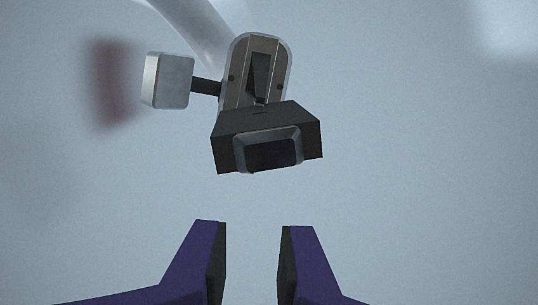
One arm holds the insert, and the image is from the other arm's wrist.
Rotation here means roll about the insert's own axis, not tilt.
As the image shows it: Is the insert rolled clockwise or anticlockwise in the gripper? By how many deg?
anticlockwise, 19°

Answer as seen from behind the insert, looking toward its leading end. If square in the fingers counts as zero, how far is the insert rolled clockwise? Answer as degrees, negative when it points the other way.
19

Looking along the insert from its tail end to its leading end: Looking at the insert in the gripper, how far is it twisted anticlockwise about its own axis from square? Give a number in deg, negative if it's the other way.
-19
